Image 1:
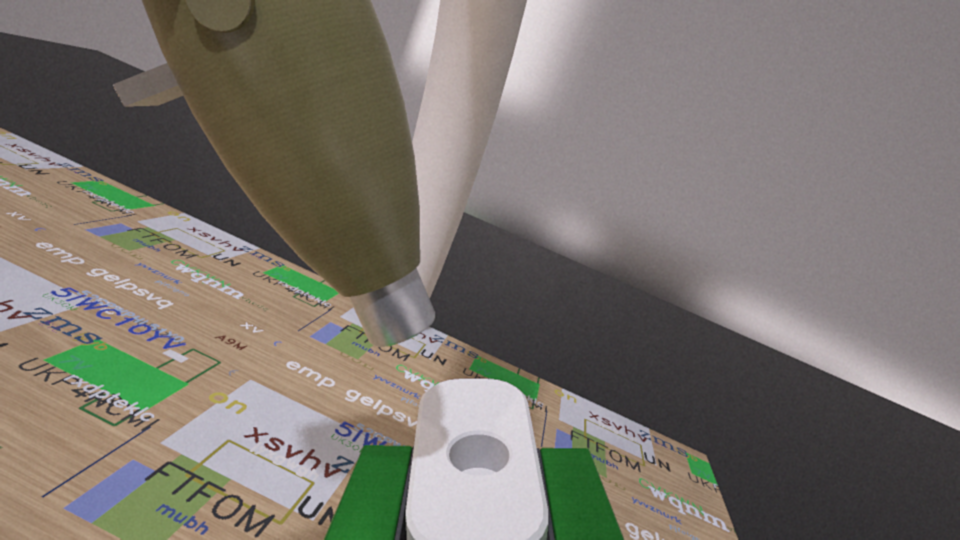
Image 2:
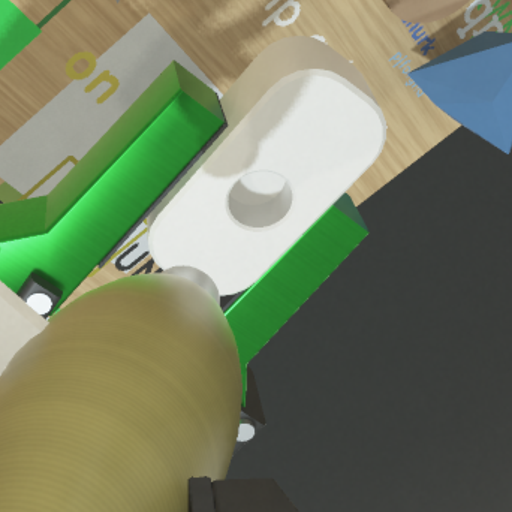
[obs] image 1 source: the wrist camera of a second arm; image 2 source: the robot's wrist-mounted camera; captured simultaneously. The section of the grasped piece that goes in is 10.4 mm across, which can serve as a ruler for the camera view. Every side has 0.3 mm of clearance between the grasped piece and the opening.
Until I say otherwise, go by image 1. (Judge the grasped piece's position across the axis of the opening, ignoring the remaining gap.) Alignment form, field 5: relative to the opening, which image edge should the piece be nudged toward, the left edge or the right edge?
Right edge
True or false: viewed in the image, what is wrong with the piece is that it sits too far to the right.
False
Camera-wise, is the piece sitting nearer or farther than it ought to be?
nearer
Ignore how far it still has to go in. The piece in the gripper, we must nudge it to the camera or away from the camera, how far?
Away from the camera, 7.9 mm.
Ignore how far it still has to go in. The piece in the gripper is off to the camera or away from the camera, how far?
To the camera, 7.9 mm.
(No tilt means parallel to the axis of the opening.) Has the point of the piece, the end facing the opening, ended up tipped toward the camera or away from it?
Toward the camera
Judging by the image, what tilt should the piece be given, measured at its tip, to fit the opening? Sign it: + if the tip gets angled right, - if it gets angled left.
-20°
